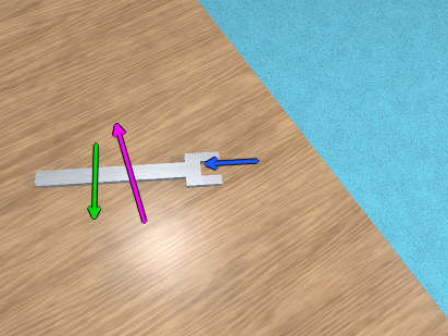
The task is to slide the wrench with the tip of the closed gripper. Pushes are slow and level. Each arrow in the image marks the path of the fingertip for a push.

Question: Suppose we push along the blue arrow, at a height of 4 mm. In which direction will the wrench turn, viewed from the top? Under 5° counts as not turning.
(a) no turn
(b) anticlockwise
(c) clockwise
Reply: a
